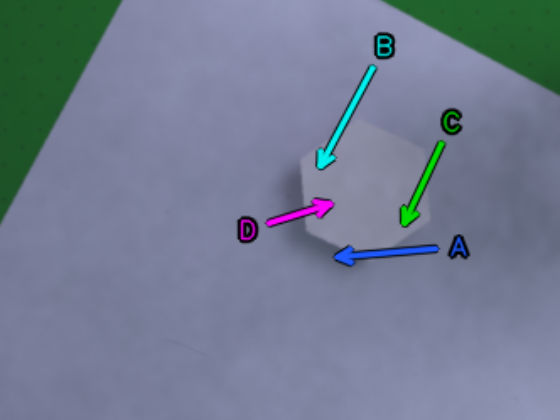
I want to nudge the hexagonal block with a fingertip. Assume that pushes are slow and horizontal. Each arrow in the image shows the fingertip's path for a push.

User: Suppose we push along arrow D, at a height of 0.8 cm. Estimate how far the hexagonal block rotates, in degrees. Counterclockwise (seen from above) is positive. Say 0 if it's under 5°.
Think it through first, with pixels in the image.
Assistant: The push goes from [269, 223] to [329, 204].
In the image, it goes mostly right.
The center of mass is at [364, 191].
The push's line passes through the center of mass.
Pushing right, through the center of mass, slides it with almost no turn.
Answer: 0
